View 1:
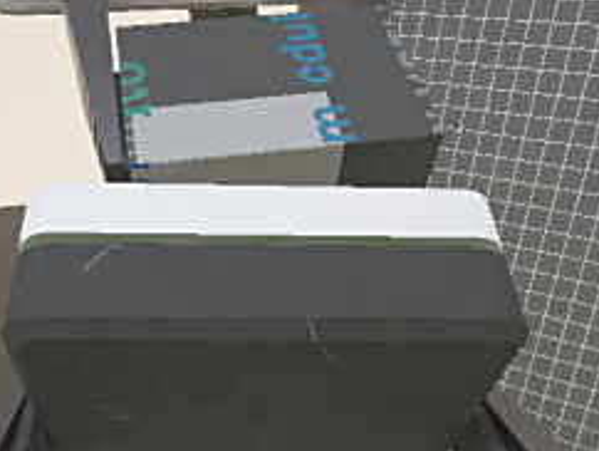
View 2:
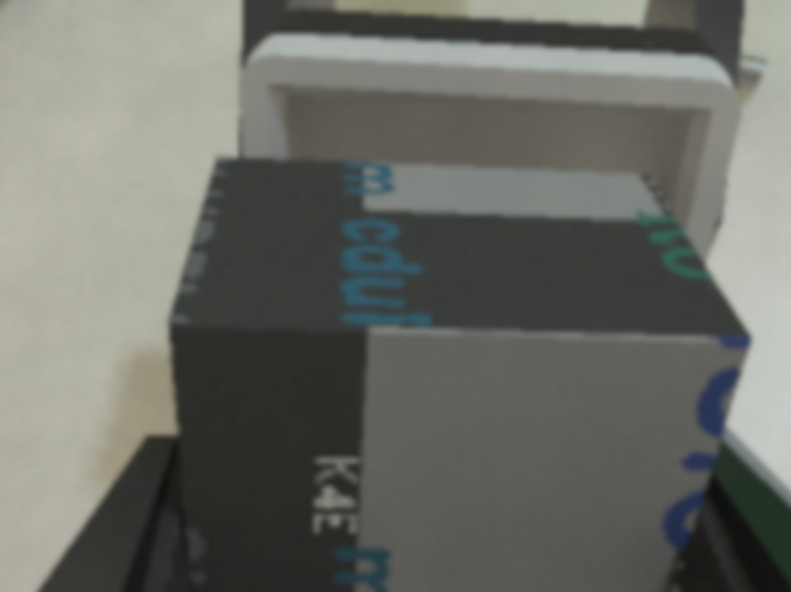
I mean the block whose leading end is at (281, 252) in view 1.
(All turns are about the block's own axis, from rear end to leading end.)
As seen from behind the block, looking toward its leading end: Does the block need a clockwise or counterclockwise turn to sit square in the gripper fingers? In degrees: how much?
counterclockwise, 2 degrees
